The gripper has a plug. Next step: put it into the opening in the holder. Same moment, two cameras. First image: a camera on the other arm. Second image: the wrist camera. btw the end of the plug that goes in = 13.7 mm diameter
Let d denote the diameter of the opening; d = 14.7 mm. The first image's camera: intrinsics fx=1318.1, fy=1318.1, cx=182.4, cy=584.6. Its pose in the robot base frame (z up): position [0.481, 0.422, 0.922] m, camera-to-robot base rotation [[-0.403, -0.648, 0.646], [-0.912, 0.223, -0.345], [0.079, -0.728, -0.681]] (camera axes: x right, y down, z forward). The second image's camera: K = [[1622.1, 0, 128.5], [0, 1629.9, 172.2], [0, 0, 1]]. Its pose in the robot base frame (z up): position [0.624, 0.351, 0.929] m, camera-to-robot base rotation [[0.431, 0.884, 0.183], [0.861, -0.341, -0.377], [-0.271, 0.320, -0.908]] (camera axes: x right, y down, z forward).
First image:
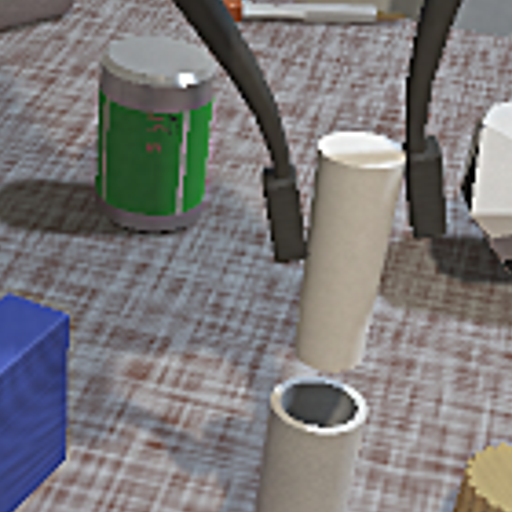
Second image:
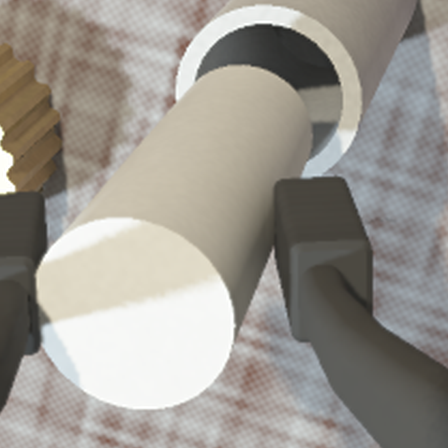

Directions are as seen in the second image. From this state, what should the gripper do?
It's lined up and straight, so push it straight in.
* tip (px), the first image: (328, 353)
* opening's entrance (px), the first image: (319, 404)
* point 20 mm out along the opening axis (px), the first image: (335, 310)
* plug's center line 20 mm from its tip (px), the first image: (345, 252)
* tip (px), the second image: (243, 132)
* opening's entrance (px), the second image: (267, 98)
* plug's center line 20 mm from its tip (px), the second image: (192, 216)
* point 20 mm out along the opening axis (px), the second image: (221, 163)
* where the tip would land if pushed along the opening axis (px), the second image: (267, 97)
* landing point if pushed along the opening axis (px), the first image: (319, 404)
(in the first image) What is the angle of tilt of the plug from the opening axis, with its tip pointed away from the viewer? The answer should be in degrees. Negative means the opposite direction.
-2
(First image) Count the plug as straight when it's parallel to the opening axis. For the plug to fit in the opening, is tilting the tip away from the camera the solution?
Yes
